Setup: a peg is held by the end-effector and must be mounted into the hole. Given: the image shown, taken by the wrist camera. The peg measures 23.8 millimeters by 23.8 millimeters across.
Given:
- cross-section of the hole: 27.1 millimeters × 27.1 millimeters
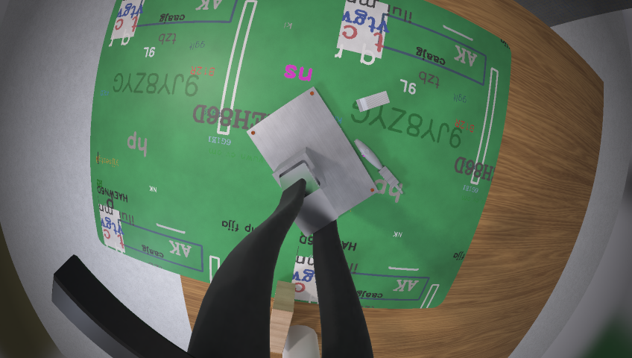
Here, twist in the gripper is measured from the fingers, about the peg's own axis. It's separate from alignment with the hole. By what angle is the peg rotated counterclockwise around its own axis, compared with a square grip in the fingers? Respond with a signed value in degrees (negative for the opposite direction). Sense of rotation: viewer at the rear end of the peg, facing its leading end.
-7
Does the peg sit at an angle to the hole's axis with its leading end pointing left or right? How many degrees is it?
left, 11 degrees
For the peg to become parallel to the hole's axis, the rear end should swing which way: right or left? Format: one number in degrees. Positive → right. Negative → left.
-11
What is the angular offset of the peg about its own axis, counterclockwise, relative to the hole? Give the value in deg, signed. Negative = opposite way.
-2
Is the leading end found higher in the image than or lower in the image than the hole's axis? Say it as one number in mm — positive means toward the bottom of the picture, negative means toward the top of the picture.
-1.6
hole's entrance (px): [299, 180]
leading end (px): [299, 182]
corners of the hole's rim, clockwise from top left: [277, 175], [304, 158], [321, 184], [295, 201]
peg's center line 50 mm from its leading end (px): [311, 209]
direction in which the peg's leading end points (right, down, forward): [-0.21, -0.32, 0.92]
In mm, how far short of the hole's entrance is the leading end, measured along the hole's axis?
Can't tell exactly when looking along the axis: about 7 to 28 mm. A look from the side would settle it.
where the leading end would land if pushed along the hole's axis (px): [299, 178]
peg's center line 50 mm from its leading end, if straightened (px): [296, 202]
